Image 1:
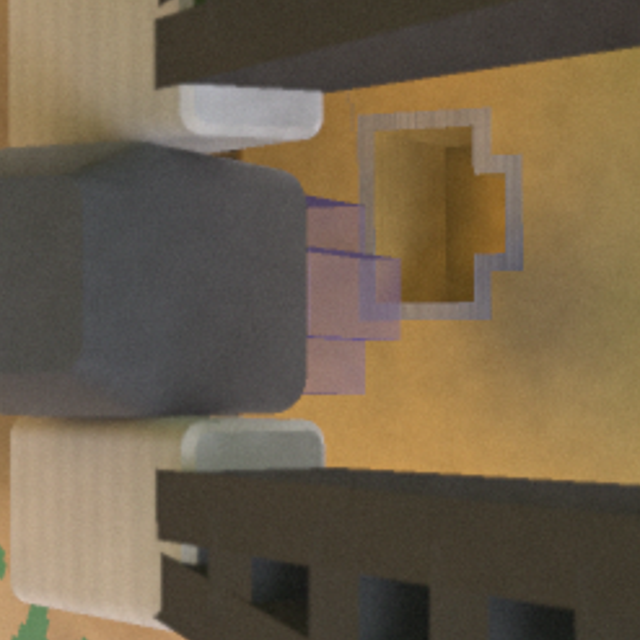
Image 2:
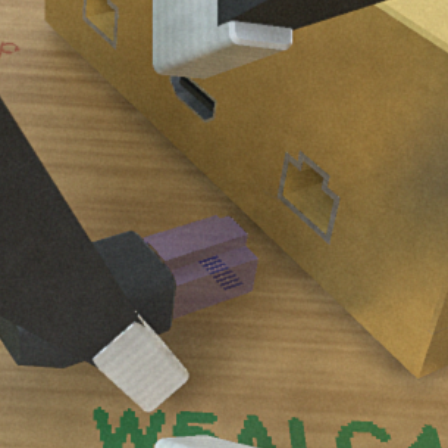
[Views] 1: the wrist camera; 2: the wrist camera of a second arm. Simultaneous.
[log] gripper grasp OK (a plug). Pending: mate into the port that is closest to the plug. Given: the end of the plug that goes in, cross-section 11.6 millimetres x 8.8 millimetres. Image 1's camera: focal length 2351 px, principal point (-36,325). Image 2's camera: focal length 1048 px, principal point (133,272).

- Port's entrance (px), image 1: (423,215)
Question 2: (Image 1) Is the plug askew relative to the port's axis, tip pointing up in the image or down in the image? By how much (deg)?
Down, 1 degree
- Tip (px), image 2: (235,252)
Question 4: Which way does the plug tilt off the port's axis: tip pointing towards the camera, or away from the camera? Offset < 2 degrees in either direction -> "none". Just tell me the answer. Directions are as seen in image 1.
none
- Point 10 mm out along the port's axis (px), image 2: (258,213)
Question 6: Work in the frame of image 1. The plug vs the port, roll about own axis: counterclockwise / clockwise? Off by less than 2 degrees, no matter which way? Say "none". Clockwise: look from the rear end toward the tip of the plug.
none
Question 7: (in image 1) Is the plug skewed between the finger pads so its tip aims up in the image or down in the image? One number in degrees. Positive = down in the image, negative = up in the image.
1
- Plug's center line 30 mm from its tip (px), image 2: (61,309)
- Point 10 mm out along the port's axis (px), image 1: (372,208)
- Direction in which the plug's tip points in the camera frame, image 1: [0.51, 0.02, 0.86]
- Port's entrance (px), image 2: (307,197)
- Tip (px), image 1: (316,300)
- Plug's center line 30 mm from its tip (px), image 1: (95,282)
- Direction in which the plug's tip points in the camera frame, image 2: [0.87, -0.28, 0.41]
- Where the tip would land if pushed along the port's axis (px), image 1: (419,306)
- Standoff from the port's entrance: 18.8 mm
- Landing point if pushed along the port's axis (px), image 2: (330,219)
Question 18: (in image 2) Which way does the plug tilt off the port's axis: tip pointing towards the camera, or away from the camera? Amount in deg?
Towards, 1 degree
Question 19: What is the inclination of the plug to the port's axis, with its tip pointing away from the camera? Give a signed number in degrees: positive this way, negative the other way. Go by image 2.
-1
